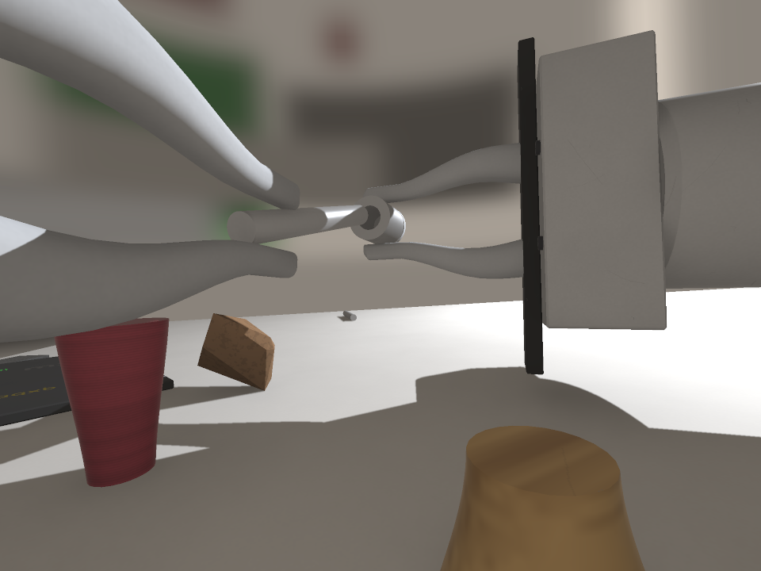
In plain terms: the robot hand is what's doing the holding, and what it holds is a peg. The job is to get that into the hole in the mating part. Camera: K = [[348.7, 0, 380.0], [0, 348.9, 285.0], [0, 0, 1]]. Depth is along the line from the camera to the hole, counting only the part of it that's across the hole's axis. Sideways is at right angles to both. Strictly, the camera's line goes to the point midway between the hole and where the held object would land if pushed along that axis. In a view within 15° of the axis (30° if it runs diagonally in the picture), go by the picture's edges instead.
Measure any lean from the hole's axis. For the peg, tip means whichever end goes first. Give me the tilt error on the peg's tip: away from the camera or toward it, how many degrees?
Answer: Away from the camera, 9°
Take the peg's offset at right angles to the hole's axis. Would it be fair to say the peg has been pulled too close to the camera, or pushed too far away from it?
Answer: pushed
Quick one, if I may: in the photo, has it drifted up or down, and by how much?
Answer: Down, 1 mm
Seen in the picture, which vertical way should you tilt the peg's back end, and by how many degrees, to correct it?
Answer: Up, 13°
